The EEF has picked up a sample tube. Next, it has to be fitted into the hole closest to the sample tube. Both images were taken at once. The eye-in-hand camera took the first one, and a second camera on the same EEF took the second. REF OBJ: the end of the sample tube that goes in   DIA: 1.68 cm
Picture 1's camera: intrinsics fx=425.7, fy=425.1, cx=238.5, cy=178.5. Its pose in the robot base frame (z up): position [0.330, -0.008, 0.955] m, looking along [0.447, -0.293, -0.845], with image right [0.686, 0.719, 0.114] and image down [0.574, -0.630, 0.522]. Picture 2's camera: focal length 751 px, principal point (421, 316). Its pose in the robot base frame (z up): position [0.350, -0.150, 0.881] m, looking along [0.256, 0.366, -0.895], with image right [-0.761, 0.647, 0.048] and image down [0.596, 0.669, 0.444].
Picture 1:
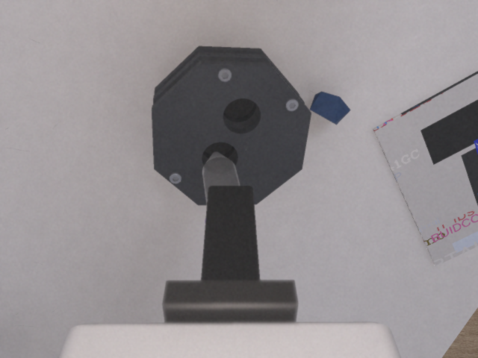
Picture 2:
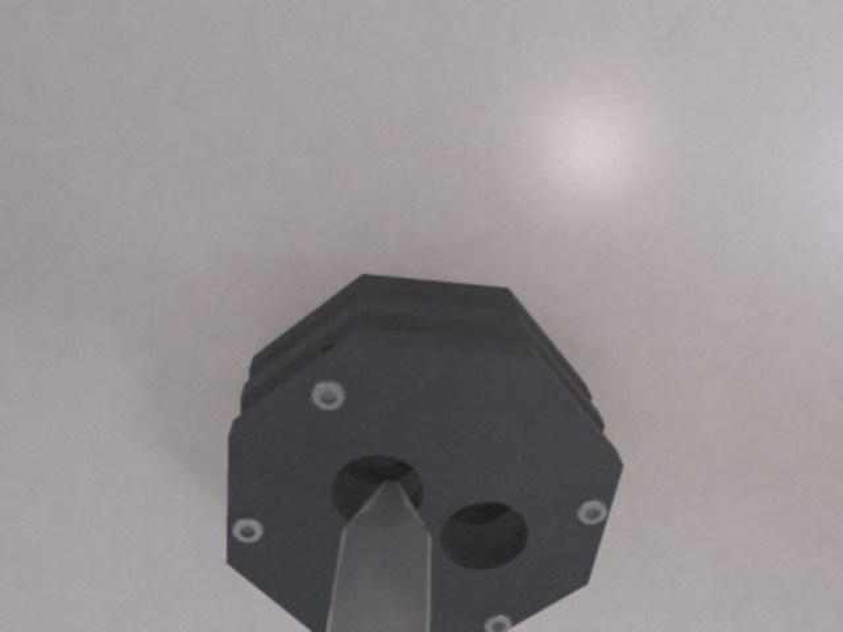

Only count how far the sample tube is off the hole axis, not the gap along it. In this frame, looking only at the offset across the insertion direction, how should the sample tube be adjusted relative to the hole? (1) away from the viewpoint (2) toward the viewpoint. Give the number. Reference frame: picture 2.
1
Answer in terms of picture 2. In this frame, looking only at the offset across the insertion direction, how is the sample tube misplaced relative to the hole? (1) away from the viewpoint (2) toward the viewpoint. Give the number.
2
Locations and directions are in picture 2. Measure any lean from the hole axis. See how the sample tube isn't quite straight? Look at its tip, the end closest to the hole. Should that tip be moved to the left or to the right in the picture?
Left
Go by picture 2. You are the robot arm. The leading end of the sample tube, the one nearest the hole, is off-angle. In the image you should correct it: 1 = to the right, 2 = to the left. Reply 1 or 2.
2
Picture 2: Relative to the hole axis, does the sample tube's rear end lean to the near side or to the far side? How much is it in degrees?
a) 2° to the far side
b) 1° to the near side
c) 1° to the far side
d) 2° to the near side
a
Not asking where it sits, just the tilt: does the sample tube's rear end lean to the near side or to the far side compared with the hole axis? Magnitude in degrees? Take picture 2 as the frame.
far side, 2°
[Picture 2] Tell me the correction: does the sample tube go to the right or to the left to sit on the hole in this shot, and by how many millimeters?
To the left, 2.9 millimeters
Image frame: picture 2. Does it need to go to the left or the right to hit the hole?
left
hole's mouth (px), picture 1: (220, 158)
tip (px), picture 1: (215, 155)
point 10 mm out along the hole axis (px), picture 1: (221, 167)
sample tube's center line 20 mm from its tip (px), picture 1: (220, 177)
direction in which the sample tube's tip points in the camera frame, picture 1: [-0.15, -0.58, 0.80]
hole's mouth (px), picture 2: (377, 492)
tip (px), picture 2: (391, 488)
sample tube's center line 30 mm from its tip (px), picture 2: (380, 607)
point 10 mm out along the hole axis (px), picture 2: (377, 526)
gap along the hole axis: 0.0012 m
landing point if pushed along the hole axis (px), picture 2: (391, 484)
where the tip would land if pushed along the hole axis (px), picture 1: (215, 154)
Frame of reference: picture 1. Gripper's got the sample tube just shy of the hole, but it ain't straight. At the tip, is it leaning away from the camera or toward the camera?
Toward
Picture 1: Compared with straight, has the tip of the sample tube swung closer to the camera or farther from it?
closer
